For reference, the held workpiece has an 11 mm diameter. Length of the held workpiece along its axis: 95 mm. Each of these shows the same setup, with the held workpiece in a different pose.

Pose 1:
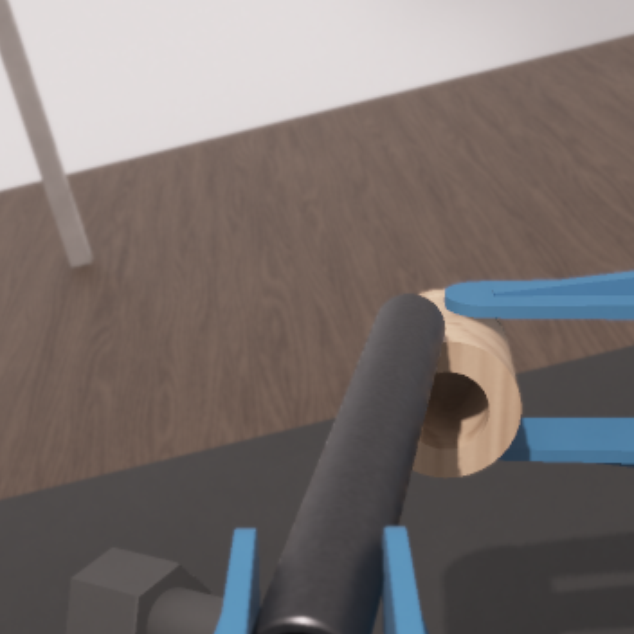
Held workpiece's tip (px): (409, 327)
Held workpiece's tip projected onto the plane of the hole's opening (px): (409, 326)
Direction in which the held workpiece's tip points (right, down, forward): [0.15, -0.44, 0.88]

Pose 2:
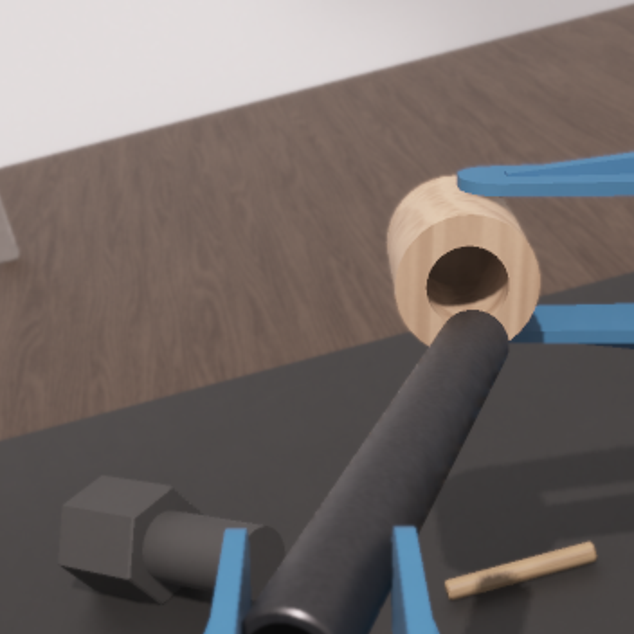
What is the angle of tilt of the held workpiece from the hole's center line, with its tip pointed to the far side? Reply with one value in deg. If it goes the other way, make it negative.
7
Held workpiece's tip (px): (473, 344)
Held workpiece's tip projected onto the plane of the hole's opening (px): (464, 315)
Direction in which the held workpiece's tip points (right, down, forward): [0.26, -0.41, 0.87]

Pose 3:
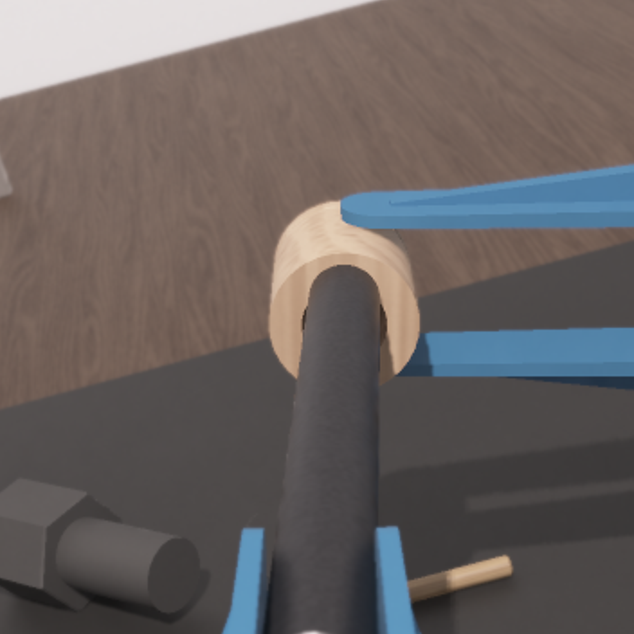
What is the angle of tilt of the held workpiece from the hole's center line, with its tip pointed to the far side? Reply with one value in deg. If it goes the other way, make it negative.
0
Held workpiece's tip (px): (344, 298)
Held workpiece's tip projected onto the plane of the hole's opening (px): (344, 296)
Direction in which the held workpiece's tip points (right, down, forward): [0.02, -0.50, 0.86]
